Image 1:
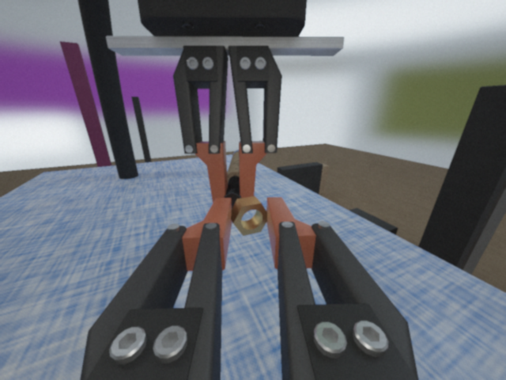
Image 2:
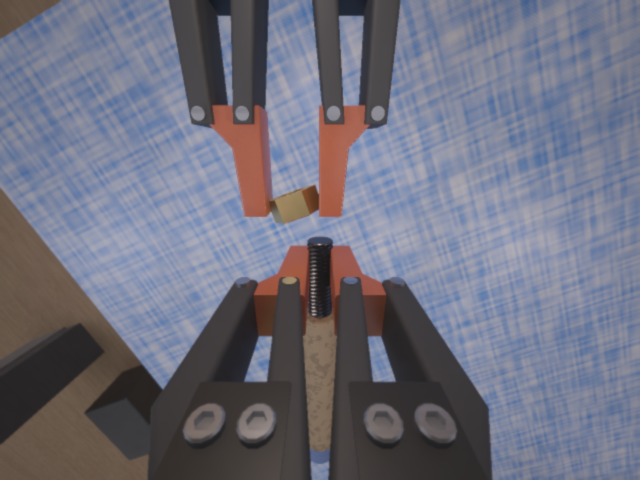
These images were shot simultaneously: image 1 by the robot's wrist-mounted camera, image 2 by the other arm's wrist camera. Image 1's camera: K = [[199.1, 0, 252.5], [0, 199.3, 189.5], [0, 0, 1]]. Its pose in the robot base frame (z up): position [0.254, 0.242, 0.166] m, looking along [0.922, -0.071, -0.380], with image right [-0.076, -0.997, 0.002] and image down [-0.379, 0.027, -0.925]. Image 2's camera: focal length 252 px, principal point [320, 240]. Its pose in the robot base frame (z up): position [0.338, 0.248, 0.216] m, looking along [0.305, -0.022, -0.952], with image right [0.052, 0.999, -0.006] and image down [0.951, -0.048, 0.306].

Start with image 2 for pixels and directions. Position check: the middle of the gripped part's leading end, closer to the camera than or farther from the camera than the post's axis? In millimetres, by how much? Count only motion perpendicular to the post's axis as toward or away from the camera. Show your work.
Image 2: leading end at [299, 215], post at [320, 240]
Image 1: leading end at [246, 211], post at [232, 201]
Let g be the gap along the axis, d the offset away from image 2's camera, and s the offset to the right in image 2
s ≈ -9.1 mm
In image 2 it looks 10.9 mm out along the axis: 0.95 g + 0.31 d + 0.01 s = 10.9
In image 1 it looks 4.8 mm out along the axis: 0.43 g + 0.88 d + 0.21 s = 4.8
Solving: g = 10.8 mm, d = 2.3 mm
Answer: Farther, 2.3 mm
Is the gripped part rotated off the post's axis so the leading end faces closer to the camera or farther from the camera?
Closer
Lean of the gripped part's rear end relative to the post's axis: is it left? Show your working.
Leading end at [299, 215]
10 mm back along its center line: [291, 193]
If it were straight, that would be at [298, 192]
The difference has a component of 7.7 px left
At about 2.35 px/mm, that's 7.7 / 2.35 = 3.3 mm
Its rear end leans asin(3.3 / 10) = 19° that way, so its leading end points right
Answer: Yes
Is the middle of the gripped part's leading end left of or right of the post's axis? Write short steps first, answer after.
Leading end at [299, 215], post at [320, 240]
Gap along the axis ≈ 10.8 mm
Pushed straight on, it lands at [299, 238]
Its miss has a component of 20.3 px left
Scale that way ≈ 2.23 px/mm
Offset = 20.3 / 2.23 = 9.1 mm
Answer: Left
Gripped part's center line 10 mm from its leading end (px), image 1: [252, 219]
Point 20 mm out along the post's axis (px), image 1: [229, 216]
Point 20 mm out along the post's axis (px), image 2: [320, 194]
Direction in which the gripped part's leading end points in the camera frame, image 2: [0.33, 0.91, 0.27]
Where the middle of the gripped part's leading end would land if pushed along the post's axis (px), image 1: [246, 203]
